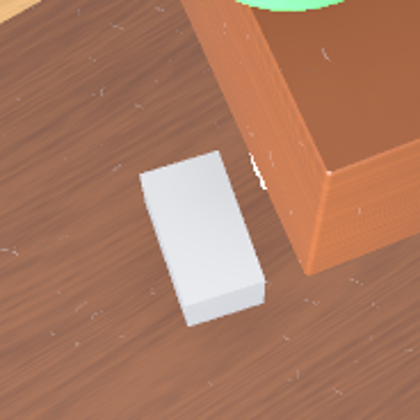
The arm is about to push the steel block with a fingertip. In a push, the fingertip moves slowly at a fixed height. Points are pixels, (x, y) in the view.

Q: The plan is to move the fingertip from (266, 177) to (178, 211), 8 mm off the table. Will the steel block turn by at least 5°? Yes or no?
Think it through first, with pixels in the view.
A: In the view, it goes mostly left.
The center of mass is at (202, 240). Projected to the push's height, it's at (203, 244).
The push's line passes above the center of mass.
Pushing left, above the center of mass, turns it counterclockwise.
Answer: Yes
